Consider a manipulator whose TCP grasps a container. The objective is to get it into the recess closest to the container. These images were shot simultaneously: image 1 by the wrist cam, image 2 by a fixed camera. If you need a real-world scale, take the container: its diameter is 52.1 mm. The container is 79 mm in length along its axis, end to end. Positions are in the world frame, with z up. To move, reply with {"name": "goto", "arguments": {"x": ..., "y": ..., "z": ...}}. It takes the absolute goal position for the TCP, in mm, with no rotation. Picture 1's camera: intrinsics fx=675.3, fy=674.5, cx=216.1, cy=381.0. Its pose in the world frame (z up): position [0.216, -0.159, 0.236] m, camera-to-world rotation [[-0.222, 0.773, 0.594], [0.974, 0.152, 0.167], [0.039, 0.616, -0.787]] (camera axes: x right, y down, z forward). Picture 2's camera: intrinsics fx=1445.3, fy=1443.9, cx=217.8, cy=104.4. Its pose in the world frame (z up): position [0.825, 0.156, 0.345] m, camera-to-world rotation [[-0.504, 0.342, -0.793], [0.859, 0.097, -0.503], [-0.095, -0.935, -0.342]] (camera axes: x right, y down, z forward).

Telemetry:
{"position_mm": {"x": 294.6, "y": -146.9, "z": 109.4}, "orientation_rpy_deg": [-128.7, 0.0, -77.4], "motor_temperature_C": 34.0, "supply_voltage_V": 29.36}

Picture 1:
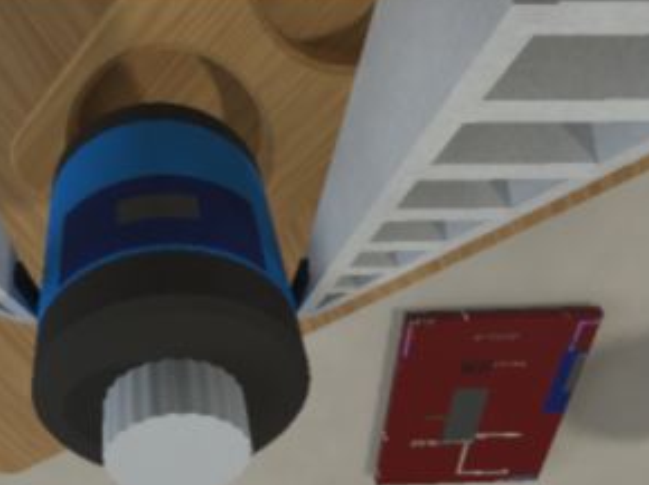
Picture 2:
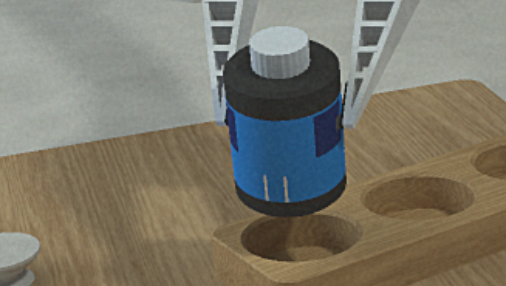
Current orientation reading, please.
[-128.7, 0.0, -77.4]
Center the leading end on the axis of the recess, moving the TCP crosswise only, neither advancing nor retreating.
{"name": "goto", "arguments": {"x": 292.5, "y": -144.7, "z": 109.4}}
